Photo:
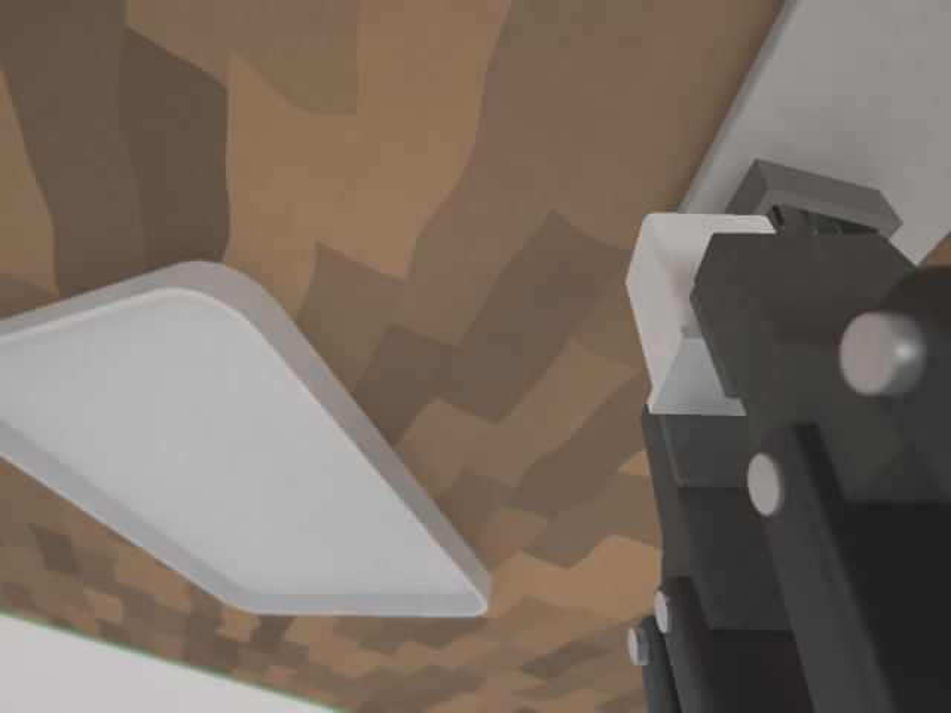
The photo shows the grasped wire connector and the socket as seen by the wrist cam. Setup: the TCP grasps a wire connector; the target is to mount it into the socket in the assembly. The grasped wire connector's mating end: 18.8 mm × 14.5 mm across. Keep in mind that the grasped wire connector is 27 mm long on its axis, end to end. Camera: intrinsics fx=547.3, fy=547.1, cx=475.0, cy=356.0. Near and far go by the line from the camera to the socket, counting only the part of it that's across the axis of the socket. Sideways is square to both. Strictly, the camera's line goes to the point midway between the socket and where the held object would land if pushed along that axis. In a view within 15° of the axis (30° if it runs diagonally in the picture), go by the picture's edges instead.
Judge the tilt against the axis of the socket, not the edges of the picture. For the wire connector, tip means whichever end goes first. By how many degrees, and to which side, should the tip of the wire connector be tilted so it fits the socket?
5° to the right
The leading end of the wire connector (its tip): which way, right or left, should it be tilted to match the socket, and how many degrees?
Right, 5°
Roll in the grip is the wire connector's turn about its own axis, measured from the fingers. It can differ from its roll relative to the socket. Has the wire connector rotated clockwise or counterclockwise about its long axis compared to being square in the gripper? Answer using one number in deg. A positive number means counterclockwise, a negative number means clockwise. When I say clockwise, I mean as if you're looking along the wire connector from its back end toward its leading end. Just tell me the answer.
-1
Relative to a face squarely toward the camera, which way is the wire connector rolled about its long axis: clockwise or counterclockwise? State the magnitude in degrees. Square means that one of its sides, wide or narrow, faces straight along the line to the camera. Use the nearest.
clockwise, 33°
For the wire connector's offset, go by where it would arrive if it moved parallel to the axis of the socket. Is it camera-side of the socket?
Yes.
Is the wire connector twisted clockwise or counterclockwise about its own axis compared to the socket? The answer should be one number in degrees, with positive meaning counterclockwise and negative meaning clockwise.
9
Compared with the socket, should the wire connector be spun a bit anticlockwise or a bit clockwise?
clockwise
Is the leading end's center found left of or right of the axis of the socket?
left
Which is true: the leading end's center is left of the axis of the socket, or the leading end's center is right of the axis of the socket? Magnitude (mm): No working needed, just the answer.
left, 15.4 mm
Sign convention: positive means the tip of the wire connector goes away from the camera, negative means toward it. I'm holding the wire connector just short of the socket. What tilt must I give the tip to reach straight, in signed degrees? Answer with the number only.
7
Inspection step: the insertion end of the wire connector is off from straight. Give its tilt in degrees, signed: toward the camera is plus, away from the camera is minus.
7°
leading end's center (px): (692, 252)
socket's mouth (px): (801, 252)
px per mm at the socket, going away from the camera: 4.4
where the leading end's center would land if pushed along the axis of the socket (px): (683, 210)
